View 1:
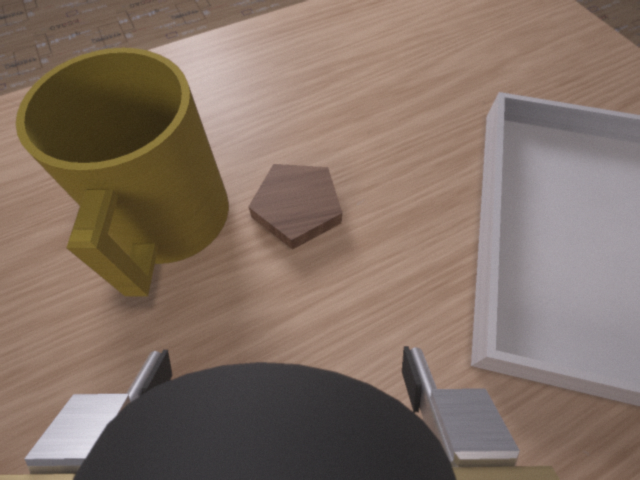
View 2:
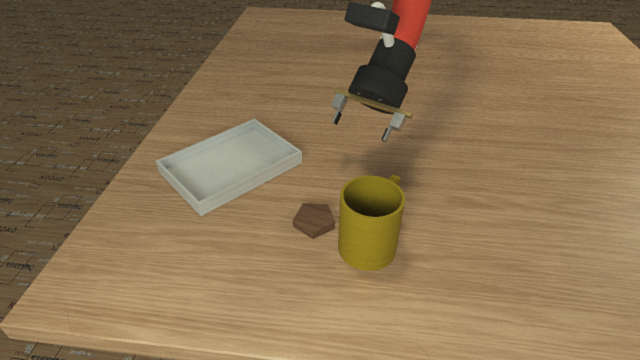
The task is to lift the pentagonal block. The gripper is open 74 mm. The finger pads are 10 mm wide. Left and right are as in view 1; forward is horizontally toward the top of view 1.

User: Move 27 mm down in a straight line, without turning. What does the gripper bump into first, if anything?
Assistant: Nothing
